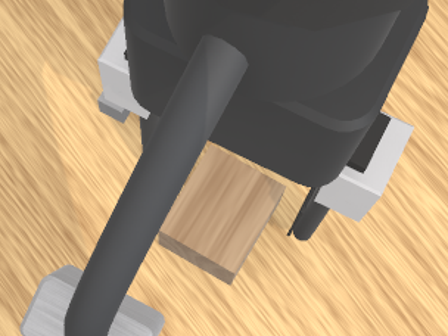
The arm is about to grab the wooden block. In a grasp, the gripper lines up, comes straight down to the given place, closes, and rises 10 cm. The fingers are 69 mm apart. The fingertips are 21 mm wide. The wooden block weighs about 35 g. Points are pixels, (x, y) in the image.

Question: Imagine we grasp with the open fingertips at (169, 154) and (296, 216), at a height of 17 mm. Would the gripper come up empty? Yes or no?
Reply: No
